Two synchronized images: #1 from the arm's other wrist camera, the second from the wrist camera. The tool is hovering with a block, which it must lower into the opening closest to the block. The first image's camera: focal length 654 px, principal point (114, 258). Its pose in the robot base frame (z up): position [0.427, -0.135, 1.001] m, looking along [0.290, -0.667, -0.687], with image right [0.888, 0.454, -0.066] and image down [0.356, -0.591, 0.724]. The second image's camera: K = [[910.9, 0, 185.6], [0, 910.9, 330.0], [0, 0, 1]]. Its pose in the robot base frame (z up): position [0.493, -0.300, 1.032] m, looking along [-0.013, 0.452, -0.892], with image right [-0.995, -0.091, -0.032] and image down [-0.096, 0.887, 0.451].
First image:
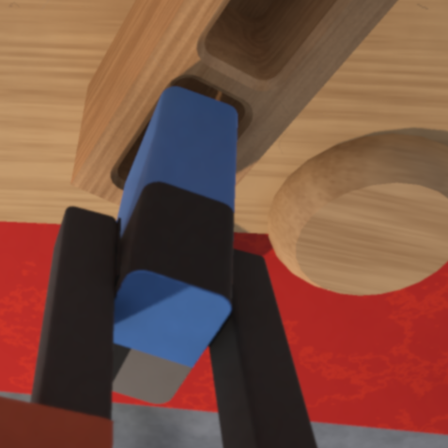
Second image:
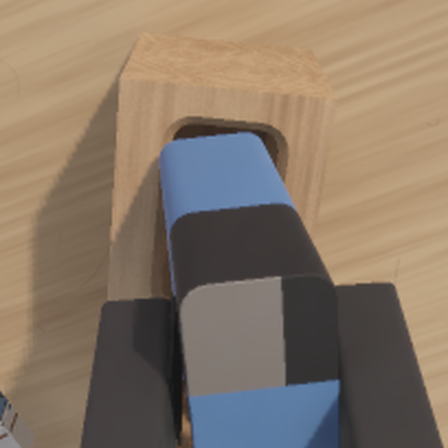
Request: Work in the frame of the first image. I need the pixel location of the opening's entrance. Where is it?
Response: (178, 147)

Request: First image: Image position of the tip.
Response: (177, 154)

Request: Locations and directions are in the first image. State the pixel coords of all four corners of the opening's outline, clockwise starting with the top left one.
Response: (181, 75), (252, 111), (175, 207), (111, 179)

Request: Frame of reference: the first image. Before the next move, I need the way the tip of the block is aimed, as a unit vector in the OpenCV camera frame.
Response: [0.15, -0.68, 0.71]

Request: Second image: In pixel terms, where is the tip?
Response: (217, 228)

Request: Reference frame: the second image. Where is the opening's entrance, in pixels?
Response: (216, 222)

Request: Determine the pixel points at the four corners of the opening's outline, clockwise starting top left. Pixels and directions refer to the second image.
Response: (173, 123), (281, 134), (256, 313), (157, 303)

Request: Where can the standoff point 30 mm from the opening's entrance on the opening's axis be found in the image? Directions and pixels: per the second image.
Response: (216, 279)

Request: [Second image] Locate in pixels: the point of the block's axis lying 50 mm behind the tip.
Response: (247, 340)

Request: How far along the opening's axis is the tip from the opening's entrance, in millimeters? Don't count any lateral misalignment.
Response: 3.2 mm

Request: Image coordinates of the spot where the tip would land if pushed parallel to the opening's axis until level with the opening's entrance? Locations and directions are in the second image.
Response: (217, 223)

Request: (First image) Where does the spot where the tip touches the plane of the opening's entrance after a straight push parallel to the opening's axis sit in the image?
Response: (177, 147)

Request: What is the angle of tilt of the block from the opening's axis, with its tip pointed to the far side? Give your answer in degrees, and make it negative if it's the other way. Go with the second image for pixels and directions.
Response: -1

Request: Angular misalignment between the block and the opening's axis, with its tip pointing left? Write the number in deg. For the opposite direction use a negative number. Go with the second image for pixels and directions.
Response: +6

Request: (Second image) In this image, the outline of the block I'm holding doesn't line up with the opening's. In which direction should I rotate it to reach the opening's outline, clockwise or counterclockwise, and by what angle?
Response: Clockwise, 10°.
